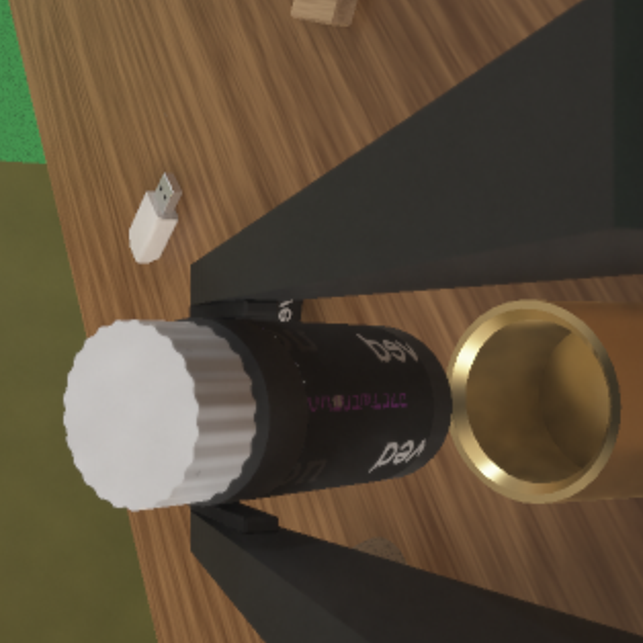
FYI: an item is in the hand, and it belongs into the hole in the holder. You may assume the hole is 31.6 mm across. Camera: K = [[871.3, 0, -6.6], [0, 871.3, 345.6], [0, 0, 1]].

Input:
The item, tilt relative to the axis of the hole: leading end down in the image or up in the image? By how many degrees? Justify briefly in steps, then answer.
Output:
Leading end at (380, 401)
50 mm back along its center line: (205, 410)
If it were straight, that would be at (141, 407)
The difference has a component of 4.8 px down in the image
At about 6.05 px/mm, that's 4.8 / 6.05 = 0.8 mm
Its tail end leans asin(0.8 / 50) = 1° that way, so its leading end points up in the image
Answer: up, 1°

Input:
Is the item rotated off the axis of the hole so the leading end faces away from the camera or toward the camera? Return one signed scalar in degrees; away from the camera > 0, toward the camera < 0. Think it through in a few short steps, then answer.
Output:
If it were straight, the item would be seen about 50° from end-on
It's seen about 30° from end-on
Its tail end leans 50 - 30 = 20° toward the camera, so its leading end points away from the camera
Answer: 20

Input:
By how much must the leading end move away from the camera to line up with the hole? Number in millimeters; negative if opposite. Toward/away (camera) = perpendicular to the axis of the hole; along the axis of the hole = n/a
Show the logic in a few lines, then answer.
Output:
Leading end at (380, 401), hole at (522, 401)
Gap along the axis ≈ 27.3 mm
Pushed straight in, it lands at (494, 399)
Its miss has a component of 27.7 px away from the camera
Scale that way ≈ 4.32 px/mm
Offset = 27.7 / 4.32 = 6.4 mm
Answer: -6.4
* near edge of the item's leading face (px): (446, 400)
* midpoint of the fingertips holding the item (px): (203, 407)
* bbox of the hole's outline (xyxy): [457, 319, 600, 483]
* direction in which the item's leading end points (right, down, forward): [0.81, 0.01, 0.59]
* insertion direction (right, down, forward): [0.96, 0.00, 0.28]
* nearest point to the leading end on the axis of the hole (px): (405, 403)
